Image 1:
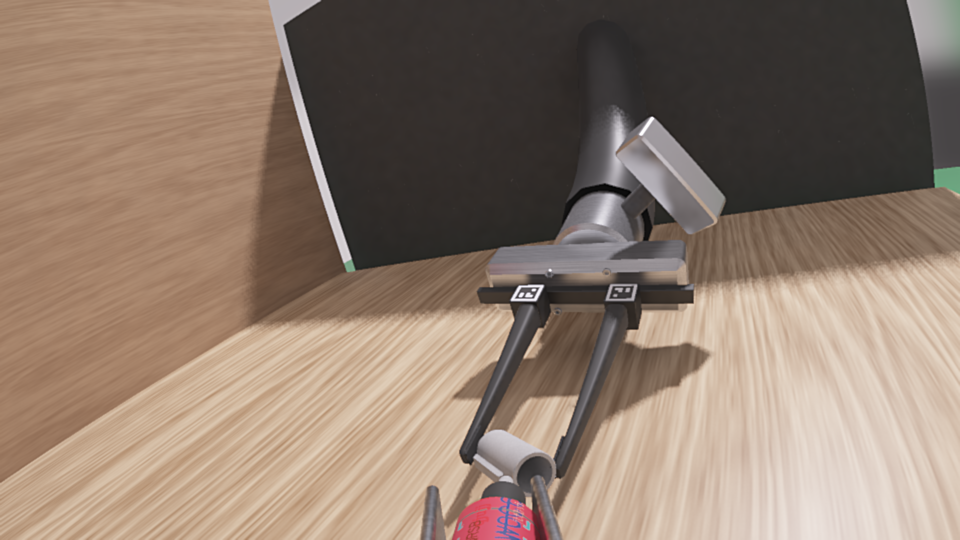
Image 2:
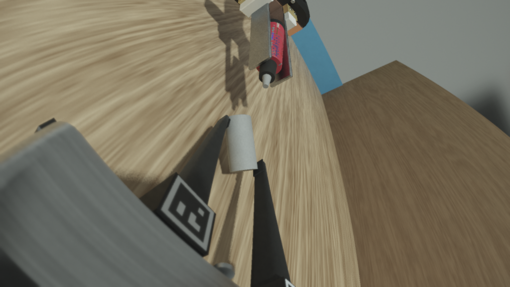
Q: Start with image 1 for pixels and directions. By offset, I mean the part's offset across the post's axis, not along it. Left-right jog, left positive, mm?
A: 9 mm
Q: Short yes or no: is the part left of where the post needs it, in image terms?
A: No
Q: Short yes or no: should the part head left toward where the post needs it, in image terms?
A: Yes
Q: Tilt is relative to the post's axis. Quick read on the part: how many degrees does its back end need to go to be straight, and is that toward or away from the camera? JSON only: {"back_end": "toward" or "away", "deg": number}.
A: {"back_end": "toward", "deg": 11.3}
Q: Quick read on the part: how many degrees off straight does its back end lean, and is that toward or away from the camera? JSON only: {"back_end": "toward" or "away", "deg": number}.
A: {"back_end": "away", "deg": 11.3}
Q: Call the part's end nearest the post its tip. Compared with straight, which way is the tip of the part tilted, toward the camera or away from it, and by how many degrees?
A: Toward the camera, 11.3°
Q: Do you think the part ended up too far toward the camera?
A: No
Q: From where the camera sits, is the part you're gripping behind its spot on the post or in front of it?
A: Behind
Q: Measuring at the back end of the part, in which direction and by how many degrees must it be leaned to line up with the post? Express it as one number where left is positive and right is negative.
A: -27.9°
